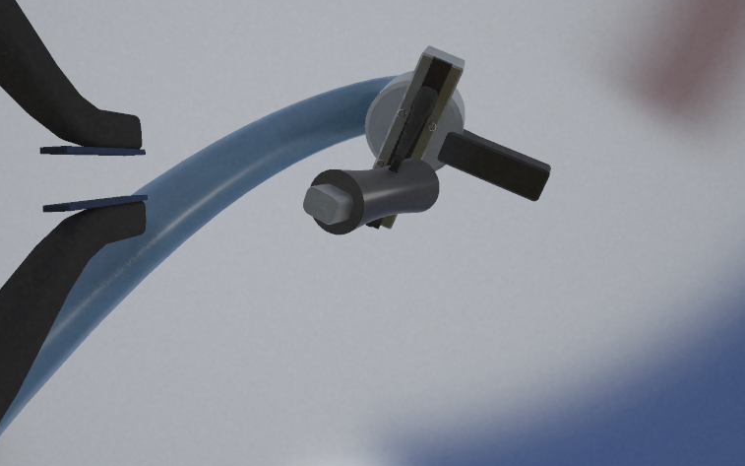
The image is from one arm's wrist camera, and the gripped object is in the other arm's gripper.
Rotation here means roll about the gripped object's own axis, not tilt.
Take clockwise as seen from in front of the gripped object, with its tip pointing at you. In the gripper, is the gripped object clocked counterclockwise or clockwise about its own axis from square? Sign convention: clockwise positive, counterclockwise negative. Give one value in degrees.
-6

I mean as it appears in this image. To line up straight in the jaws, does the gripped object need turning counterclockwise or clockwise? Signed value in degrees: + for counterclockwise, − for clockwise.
-6

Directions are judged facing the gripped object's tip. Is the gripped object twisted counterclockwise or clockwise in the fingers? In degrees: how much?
6° counterclockwise
